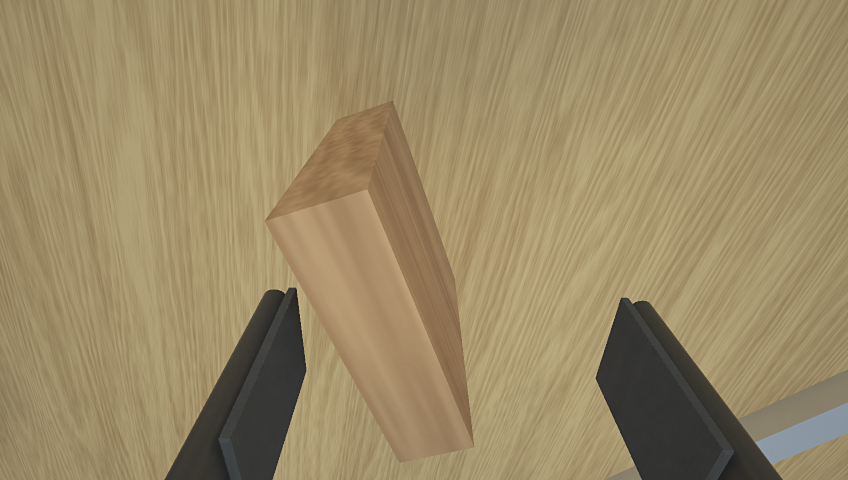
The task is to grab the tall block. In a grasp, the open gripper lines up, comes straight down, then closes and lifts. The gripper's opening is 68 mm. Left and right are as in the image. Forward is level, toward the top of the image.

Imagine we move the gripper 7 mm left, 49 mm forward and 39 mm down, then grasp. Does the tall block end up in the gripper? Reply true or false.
false
